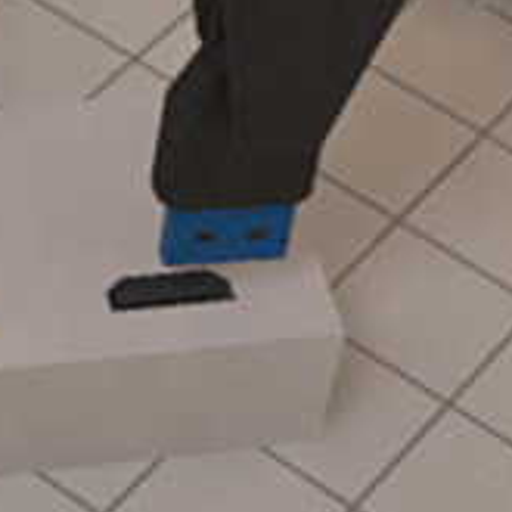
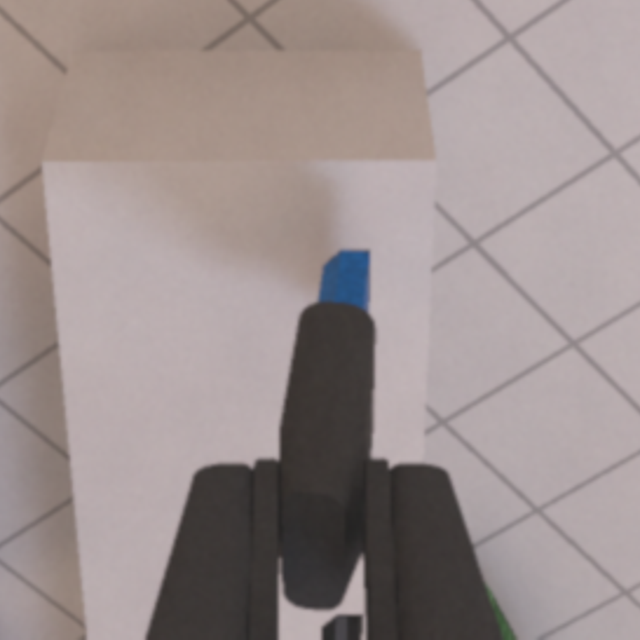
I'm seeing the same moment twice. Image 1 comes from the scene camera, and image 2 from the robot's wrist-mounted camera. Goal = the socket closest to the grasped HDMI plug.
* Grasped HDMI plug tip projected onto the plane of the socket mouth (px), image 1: (212, 284)
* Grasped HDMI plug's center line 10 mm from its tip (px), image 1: (232, 182)
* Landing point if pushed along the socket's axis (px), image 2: (344, 265)
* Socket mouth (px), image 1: (168, 289)
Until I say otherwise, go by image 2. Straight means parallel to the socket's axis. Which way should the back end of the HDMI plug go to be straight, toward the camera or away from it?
Away from the camera, by 2°.
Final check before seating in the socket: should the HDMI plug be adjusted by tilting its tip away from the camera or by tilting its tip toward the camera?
It should be adjusted by tilting its tip 2° toward the camera.
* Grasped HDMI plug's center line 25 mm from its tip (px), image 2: (316, 524)
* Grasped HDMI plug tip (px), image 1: (219, 251)
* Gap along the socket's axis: 5.6 mm
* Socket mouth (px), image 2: (345, 304)
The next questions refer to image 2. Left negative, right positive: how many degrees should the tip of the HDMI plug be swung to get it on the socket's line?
-7°
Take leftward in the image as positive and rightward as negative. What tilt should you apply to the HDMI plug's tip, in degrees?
7°
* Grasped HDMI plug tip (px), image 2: (345, 306)
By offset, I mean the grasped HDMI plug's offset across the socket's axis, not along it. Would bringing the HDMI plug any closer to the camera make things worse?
Yes
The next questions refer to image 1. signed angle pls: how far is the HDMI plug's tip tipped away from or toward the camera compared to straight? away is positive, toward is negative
-7°
